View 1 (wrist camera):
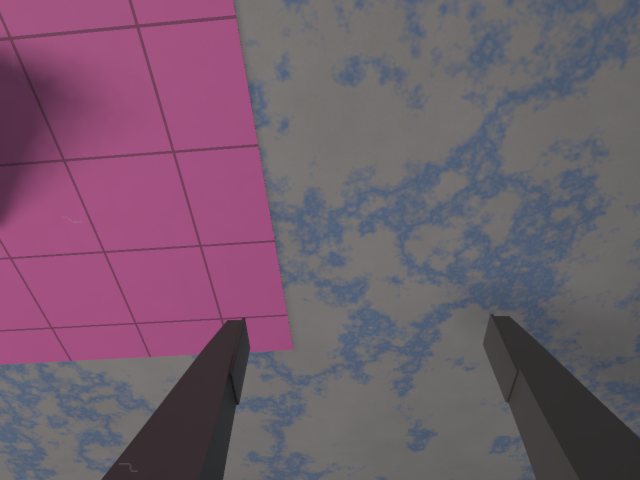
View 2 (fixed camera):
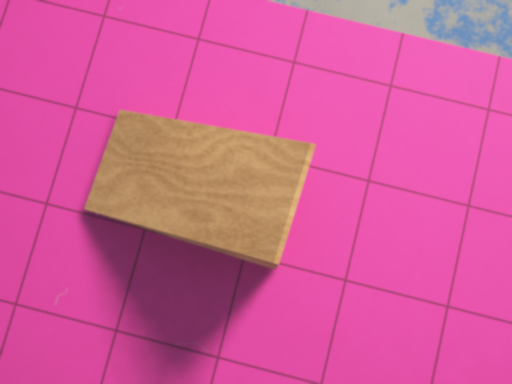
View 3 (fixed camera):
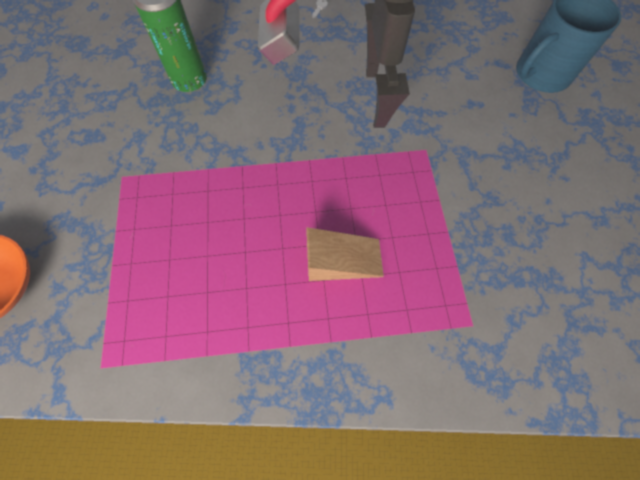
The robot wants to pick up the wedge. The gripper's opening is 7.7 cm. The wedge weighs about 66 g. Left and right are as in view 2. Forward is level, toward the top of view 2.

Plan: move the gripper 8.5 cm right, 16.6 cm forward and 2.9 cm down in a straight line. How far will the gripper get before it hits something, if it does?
All the way
